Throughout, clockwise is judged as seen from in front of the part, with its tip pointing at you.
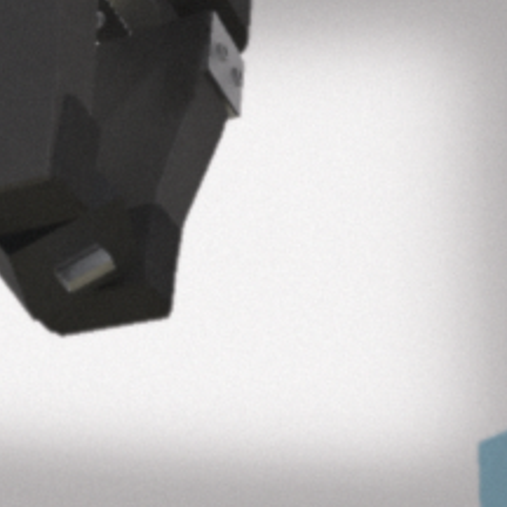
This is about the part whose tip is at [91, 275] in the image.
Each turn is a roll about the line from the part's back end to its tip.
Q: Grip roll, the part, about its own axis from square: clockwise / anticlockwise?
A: Clockwise

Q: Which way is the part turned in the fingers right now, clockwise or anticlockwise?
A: Clockwise
